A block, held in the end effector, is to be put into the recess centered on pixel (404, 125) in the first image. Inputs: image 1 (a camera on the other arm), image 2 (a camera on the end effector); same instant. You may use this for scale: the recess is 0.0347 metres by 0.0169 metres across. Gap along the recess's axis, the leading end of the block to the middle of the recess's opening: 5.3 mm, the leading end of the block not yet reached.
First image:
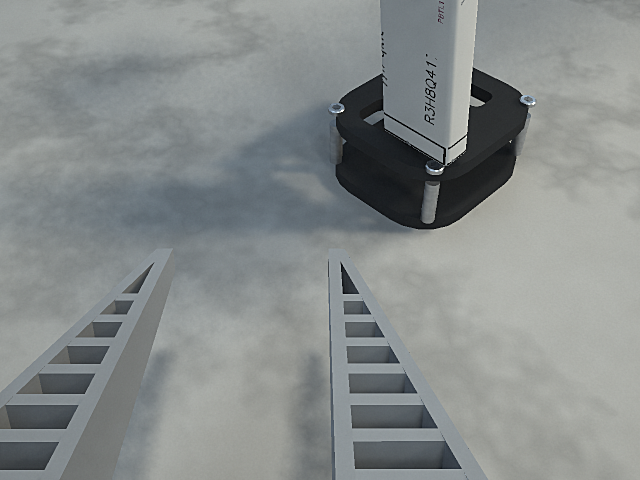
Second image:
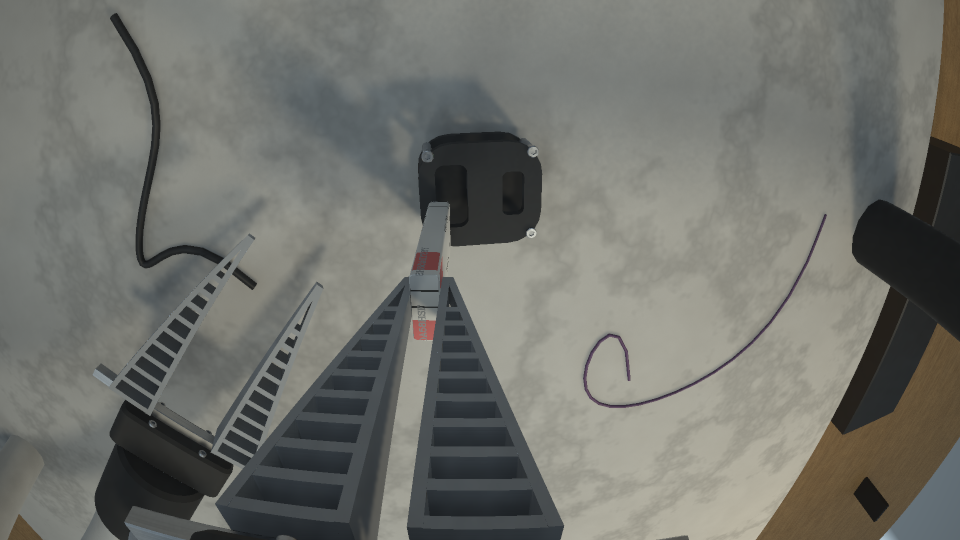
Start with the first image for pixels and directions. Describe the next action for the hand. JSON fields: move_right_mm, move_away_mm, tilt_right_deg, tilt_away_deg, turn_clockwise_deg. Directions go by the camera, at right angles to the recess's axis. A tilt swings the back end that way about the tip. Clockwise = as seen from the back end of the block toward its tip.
{"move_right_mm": -7.3, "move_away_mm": 14.6, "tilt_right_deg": 5, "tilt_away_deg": 5, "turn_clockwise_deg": -2}
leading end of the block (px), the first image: (424, 139)
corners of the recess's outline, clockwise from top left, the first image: (353, 114), (384, 95), (457, 136), (427, 157)
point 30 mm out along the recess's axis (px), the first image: (412, 50)
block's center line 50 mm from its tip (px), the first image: (426, 8)
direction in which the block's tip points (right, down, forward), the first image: [0.09, 0.64, 0.76]
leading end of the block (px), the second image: (439, 227)
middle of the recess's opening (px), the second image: (451, 197)
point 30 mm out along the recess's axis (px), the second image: (456, 217)
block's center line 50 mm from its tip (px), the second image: (432, 270)
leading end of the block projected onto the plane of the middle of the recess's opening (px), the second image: (439, 223)
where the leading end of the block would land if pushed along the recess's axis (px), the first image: (422, 152)
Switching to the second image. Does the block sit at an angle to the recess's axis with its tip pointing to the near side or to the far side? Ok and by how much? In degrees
far side, 1°
